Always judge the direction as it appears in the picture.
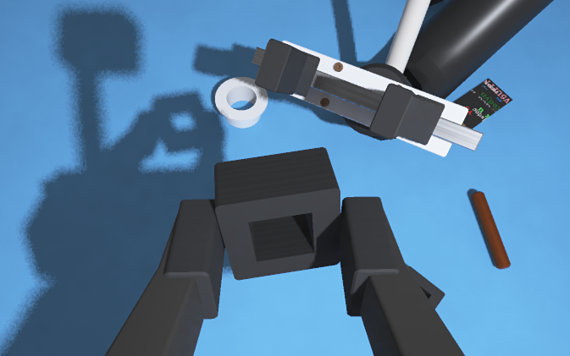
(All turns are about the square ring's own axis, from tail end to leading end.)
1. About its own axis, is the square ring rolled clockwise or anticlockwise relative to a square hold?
Anticlockwise
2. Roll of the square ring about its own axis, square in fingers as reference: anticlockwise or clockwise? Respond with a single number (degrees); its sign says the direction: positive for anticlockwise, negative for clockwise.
4.6
